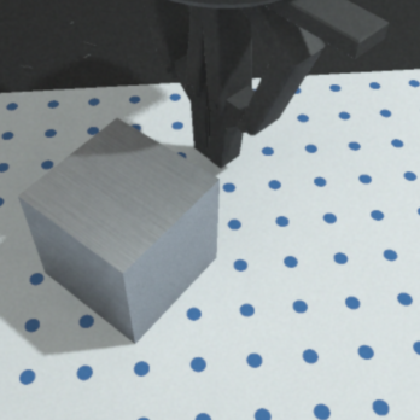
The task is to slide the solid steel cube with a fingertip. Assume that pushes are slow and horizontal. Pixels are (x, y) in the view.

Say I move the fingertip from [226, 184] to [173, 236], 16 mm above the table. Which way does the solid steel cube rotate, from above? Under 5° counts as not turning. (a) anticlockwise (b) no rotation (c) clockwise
c
